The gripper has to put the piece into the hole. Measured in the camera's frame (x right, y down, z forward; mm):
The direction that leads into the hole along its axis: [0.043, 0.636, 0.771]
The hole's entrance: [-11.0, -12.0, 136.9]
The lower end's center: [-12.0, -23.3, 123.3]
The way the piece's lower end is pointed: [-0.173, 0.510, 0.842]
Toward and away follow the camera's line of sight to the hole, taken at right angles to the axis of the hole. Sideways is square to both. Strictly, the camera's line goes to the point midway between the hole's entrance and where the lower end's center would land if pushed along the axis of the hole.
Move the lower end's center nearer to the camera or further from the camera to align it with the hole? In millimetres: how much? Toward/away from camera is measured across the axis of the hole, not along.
0 mm
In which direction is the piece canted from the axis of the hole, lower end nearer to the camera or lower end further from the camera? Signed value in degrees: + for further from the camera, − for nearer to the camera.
10
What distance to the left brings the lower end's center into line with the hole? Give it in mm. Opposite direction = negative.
0
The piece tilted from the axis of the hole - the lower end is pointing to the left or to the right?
left
